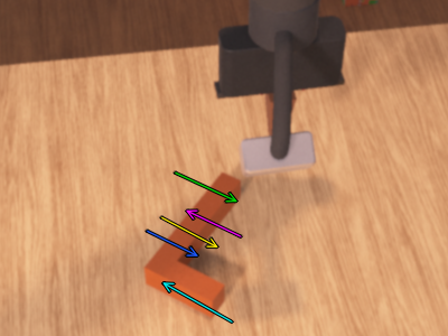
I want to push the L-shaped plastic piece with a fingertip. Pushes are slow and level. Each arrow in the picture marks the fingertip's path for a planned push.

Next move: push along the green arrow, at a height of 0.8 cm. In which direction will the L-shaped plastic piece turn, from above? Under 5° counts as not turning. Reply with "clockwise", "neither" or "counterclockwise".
clockwise
